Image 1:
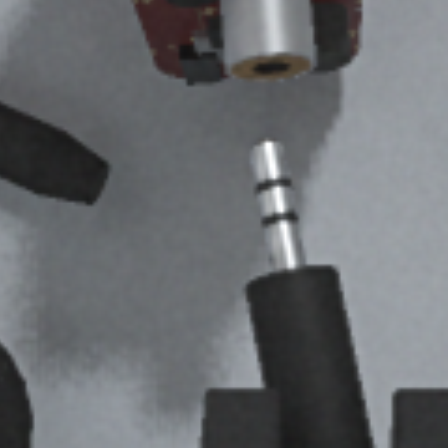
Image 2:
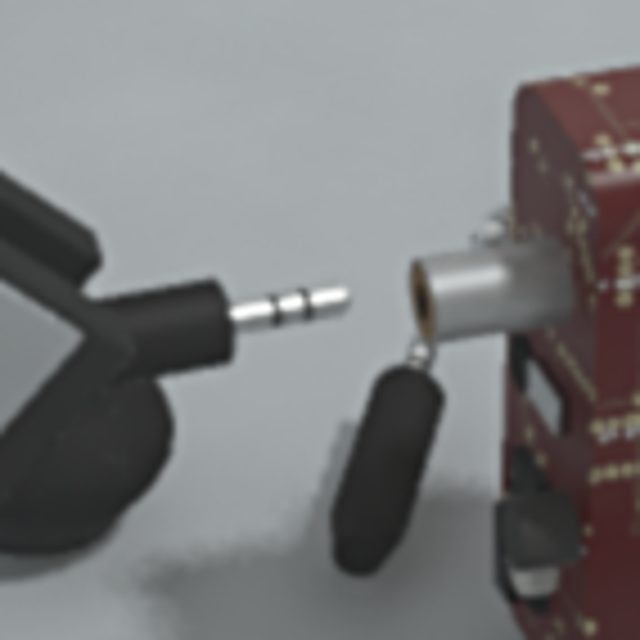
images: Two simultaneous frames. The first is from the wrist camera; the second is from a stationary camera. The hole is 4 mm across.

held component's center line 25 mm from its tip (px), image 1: [313, 389]
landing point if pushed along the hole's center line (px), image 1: [258, 65]
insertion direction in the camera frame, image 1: [-0.10, -0.94, 0.34]
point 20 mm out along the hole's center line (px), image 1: [288, 261]
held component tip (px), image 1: [265, 143]
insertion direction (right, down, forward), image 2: [0.96, -0.13, 0.26]
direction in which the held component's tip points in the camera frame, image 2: [0.92, -0.13, 0.36]

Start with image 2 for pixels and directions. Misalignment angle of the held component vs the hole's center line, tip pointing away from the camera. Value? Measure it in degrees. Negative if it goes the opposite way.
+6

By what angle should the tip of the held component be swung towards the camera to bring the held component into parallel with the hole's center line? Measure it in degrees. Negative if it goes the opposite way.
+6
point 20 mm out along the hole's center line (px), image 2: [237, 332]
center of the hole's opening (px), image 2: [422, 301]
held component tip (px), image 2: [344, 298]
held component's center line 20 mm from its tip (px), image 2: [164, 331]
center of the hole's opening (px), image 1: [270, 67]
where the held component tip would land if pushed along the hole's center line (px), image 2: [419, 286]

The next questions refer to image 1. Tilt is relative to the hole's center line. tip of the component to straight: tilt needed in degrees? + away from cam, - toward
-3°

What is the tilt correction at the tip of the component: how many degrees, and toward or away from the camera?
3° toward the camera

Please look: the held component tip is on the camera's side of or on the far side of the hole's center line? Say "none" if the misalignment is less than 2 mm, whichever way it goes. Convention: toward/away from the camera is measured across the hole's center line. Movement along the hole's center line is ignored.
none

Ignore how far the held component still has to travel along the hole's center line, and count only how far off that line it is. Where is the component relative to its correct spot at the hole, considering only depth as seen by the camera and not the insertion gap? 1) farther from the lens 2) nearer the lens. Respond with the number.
2
